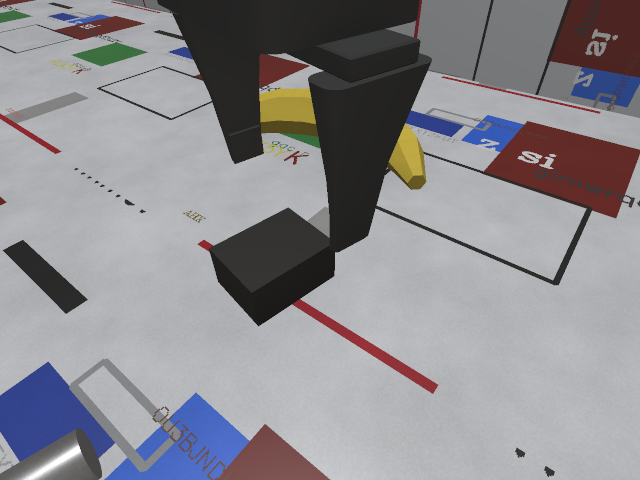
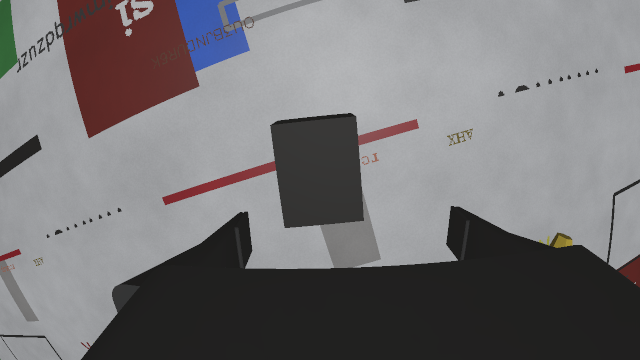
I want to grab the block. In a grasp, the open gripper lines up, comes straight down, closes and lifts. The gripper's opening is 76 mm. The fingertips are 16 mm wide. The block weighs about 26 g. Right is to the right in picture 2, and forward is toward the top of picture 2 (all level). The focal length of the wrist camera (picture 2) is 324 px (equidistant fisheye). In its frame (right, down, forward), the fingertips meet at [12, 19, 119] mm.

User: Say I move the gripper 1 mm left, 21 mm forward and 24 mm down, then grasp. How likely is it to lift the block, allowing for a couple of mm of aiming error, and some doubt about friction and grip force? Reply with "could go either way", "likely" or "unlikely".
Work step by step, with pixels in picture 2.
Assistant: Open fingertips: [256, 162] and [431, 158]
Their height above the table: 8 mm
Way in: clear.
The fingers overlap it by 13 mm from their tips.
Width at the pads: 32 mm
Once gripped, the pads press on it head-on.
Weight: about 26 g
Center of mass: [318, 168], 3 mm horizontally from the middle of where it's gripped
The pads can hold that.
Answer: likely

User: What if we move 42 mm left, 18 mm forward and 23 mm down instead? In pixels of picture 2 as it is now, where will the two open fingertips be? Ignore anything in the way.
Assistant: [170, 171] and [338, 167]
